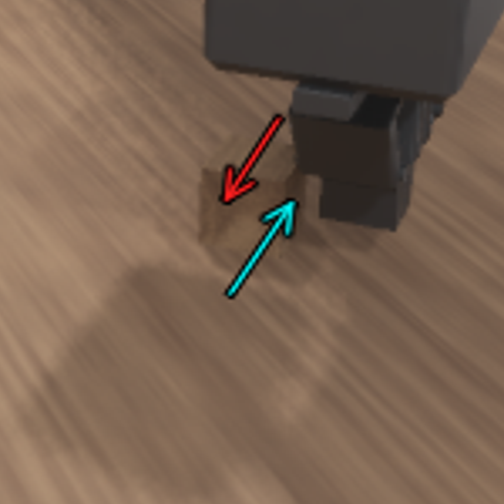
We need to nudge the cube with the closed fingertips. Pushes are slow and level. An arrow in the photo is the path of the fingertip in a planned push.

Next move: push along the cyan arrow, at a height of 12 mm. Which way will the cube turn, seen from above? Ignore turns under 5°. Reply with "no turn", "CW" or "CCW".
CCW
